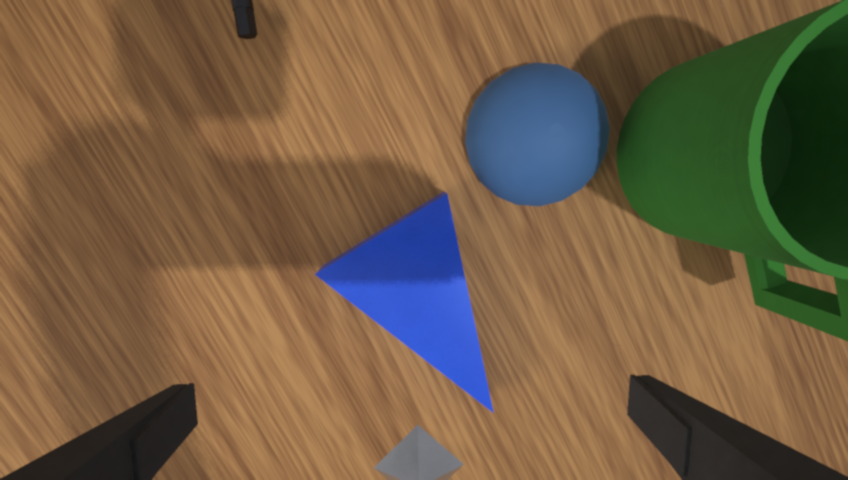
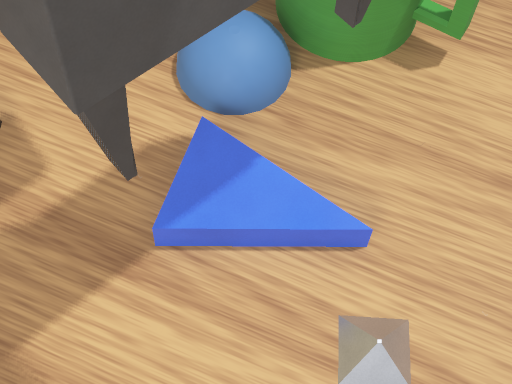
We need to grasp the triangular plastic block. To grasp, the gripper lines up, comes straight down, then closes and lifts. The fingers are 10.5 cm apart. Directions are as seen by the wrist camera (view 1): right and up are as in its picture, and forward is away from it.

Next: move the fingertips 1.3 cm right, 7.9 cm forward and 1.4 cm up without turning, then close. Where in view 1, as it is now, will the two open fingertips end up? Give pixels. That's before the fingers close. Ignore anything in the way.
(325, 301) and (573, 297)

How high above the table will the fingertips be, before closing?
2.1 cm

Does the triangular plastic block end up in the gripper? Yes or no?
No

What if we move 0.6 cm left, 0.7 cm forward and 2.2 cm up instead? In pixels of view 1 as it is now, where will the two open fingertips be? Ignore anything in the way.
(189, 308) and (593, 302)

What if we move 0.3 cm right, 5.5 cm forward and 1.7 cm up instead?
(282, 300) and (568, 296)

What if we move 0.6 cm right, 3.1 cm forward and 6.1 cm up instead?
(266, 171) and (600, 168)

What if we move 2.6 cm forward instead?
(241, 371) and (587, 364)

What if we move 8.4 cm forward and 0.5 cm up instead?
(296, 320) and (539, 316)

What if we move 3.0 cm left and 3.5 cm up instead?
(72, 259) and (506, 254)

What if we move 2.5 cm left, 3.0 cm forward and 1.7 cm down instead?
(166, 421) and (505, 414)
